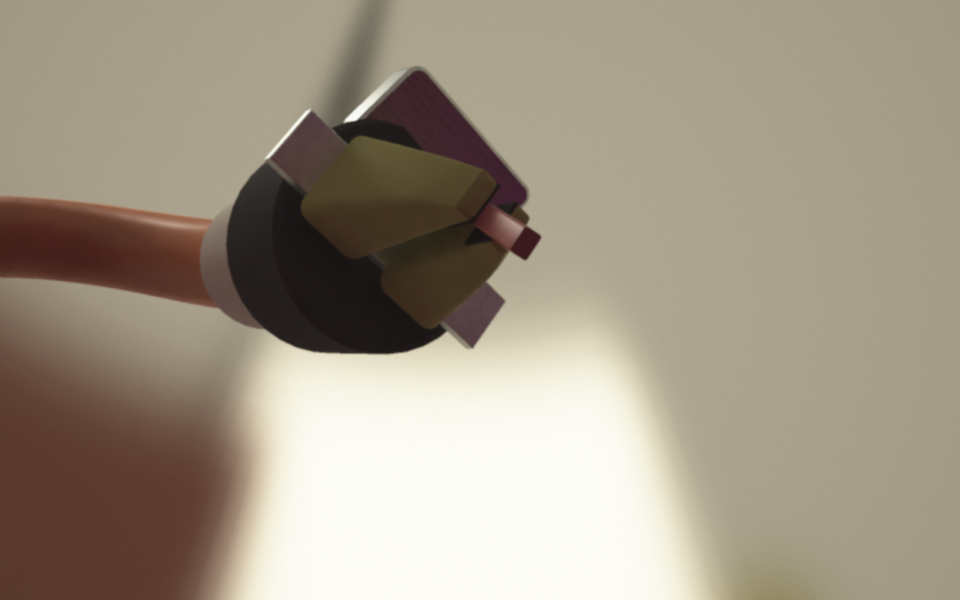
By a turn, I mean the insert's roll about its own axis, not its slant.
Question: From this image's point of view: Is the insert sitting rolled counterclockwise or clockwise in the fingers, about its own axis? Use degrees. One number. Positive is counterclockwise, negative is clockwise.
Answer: 11.6
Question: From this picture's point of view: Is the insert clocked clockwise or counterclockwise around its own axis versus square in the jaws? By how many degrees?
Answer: counterclockwise, 11.6°
